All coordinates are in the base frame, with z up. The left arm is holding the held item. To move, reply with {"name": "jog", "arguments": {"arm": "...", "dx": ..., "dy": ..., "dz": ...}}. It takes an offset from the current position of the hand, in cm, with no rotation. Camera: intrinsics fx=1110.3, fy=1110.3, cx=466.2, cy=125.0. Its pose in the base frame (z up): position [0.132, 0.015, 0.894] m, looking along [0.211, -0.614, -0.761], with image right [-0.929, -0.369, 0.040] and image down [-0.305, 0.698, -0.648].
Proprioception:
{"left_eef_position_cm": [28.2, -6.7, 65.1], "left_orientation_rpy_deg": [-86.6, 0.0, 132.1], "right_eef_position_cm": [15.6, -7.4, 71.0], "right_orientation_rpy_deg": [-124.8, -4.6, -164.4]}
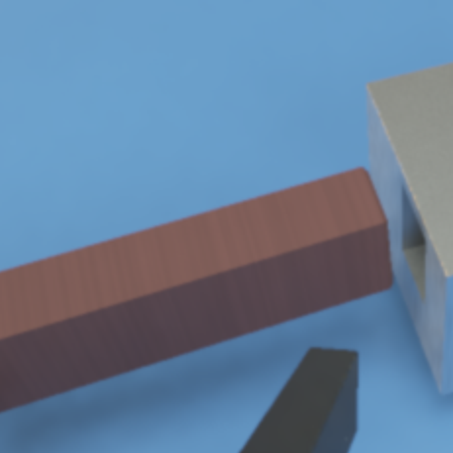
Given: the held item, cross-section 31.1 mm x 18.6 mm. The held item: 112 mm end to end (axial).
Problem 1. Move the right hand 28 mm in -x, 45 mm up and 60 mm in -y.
{"name": "jog", "arguments": {"arm": "right", "dx": -2.8, "dy": -6.0, "dz": 4.5}}
